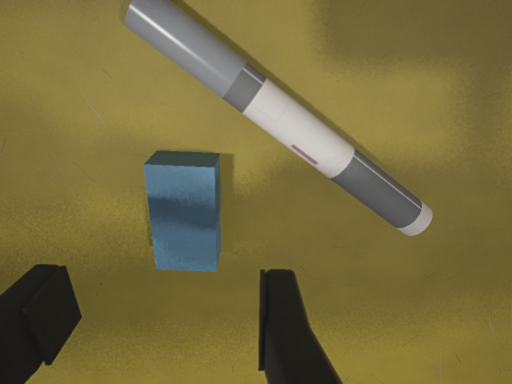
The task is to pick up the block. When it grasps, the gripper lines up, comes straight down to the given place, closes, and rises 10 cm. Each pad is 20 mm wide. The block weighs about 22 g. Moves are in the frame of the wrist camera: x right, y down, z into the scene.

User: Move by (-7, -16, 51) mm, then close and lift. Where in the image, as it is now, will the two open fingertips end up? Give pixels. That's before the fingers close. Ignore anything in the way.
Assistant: (123, 221) and (242, 223)

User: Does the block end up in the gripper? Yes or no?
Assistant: Yes
